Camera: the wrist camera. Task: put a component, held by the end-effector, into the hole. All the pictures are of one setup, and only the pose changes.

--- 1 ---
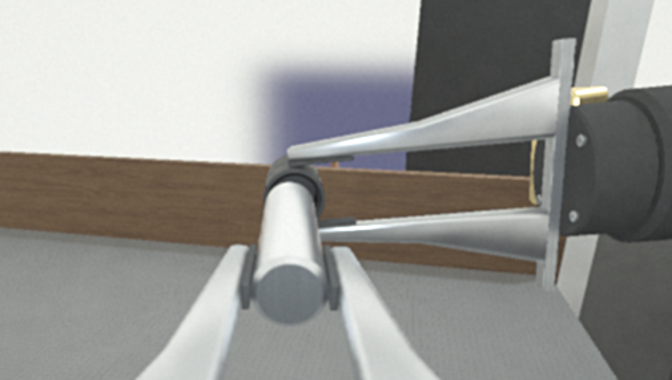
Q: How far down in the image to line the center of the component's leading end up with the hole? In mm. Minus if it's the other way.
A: 1.8
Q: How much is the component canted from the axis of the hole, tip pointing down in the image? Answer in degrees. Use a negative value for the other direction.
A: -1.4
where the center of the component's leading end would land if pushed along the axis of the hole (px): [289, 195]
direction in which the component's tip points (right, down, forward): [0.01, -0.34, 0.94]

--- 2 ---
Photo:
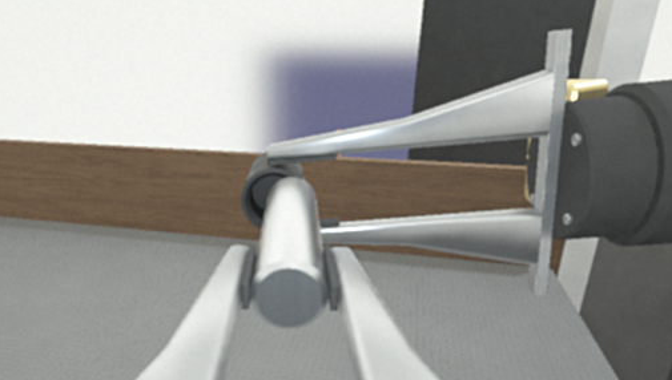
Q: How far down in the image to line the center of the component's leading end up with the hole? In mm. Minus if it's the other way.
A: 2.6
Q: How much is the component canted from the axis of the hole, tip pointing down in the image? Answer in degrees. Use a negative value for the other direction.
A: -1.9
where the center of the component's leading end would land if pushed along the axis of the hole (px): [291, 195]
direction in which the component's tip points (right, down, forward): [0.02, -0.38, 0.93]

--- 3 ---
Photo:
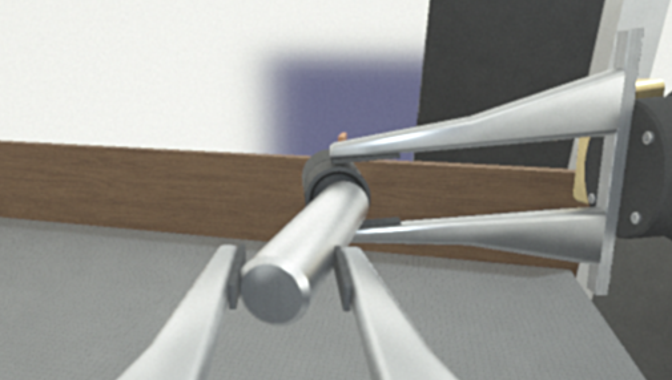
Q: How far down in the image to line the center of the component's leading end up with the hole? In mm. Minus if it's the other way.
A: 0.6
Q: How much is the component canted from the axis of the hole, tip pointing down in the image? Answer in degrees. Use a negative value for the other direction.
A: -1.2
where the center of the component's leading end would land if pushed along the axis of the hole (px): [342, 198]
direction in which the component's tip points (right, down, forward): [0.32, -0.34, 0.88]

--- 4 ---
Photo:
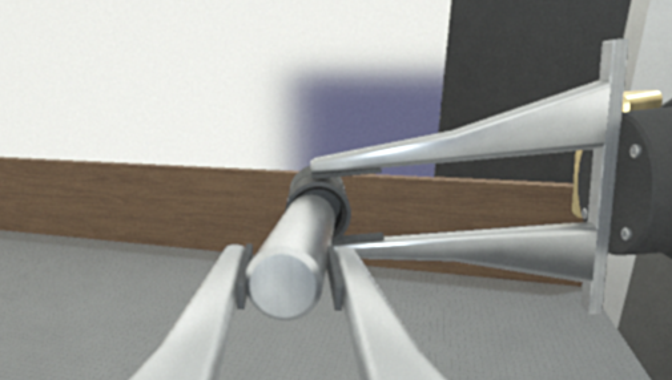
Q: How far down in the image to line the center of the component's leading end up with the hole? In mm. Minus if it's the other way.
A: -0.4
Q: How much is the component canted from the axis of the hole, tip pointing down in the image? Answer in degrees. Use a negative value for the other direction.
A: 3.0
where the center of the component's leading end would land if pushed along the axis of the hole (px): [310, 215]
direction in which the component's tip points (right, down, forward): [0.13, -0.26, 0.96]
